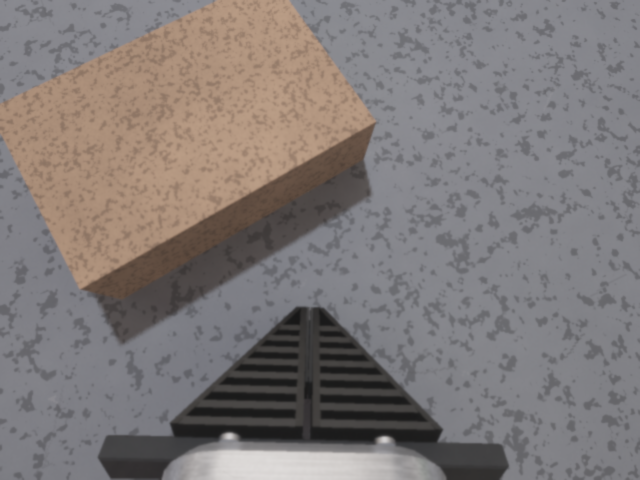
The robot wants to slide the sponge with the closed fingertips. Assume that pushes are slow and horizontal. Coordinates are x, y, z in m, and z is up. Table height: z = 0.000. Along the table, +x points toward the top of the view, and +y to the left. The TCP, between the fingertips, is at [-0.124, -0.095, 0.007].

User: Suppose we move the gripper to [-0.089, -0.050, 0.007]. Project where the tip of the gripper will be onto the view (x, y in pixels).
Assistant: [183, 213]

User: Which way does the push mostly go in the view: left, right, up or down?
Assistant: left

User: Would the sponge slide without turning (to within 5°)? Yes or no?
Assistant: No
